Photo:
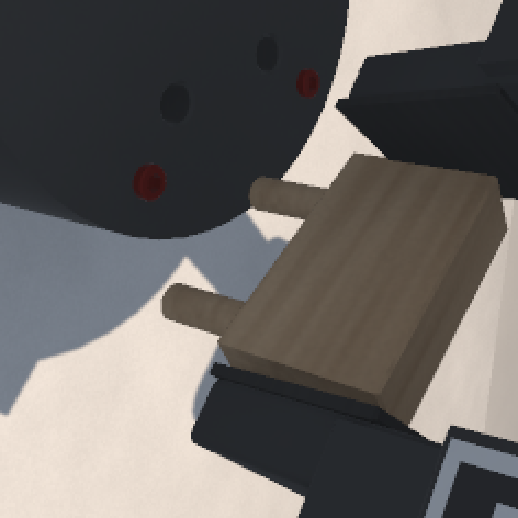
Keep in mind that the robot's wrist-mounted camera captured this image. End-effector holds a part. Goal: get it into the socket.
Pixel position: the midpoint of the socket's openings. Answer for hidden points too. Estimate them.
[226, 77]
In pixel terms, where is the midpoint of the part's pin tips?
[216, 243]
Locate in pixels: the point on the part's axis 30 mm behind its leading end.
[400, 288]
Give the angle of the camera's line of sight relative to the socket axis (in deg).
50°
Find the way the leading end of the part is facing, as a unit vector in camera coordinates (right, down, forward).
[-0.84, -0.13, 0.53]
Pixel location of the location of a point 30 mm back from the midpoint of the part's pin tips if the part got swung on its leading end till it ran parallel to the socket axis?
[400, 288]
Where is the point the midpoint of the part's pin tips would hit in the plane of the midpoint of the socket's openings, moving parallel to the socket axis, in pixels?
[187, 236]
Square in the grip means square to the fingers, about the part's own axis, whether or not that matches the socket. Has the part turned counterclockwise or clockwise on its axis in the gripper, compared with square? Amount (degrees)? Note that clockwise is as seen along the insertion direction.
Clockwise, 17°
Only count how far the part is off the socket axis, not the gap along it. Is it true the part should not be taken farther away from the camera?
No
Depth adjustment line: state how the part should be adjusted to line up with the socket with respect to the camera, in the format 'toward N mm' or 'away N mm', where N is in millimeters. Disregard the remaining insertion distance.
away 2.5 mm
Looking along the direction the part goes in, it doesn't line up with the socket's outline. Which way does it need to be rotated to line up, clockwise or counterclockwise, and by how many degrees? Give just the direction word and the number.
clockwise 16
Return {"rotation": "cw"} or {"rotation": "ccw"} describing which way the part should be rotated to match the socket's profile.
{"rotation": "cw"}
